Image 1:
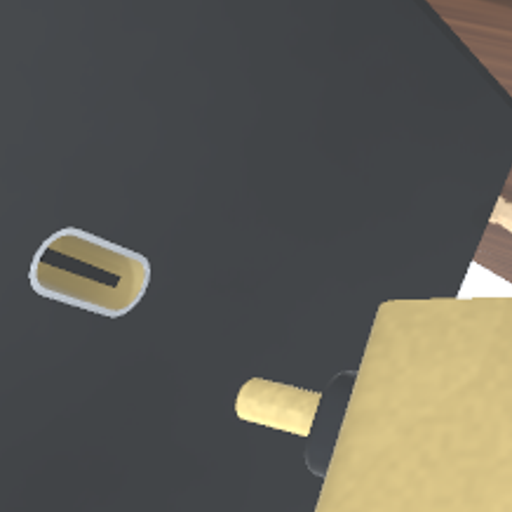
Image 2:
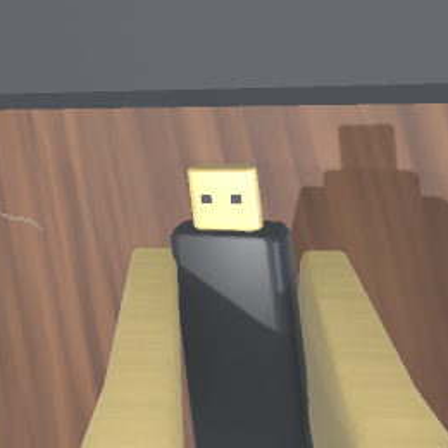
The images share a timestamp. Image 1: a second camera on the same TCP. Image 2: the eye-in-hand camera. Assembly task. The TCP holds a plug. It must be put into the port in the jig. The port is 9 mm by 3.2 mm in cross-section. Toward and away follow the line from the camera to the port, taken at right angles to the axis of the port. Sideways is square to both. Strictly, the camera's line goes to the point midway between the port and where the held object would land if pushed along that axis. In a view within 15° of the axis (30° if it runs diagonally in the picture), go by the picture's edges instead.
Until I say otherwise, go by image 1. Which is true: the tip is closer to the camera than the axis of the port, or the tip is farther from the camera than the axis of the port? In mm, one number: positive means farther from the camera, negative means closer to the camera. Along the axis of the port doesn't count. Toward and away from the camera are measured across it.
11.5

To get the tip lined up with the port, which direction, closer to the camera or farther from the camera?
Closer
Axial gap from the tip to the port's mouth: 7.8 mm
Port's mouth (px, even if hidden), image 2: [320, 94]
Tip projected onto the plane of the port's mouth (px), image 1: [177, 363]

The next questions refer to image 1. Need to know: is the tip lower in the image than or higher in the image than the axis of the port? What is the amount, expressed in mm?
Lower, 2.9 mm
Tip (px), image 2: [221, 167]
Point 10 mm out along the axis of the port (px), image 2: [326, 183]
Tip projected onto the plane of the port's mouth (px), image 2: [217, 99]
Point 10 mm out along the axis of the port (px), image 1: [228, 327]
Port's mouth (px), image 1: [93, 273]

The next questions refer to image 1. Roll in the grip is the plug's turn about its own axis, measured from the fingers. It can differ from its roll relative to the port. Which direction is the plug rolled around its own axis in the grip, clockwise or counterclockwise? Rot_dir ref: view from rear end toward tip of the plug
Counterclockwise

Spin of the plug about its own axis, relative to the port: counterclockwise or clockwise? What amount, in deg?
Counterclockwise, 2°

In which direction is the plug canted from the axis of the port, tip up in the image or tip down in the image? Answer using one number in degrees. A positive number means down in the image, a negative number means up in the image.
6

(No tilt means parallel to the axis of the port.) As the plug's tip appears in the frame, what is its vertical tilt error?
Tip tilted down
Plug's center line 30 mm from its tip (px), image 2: [252, 428]
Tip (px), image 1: [271, 402]

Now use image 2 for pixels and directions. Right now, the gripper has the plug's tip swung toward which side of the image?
Left

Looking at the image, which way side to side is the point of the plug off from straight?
Left
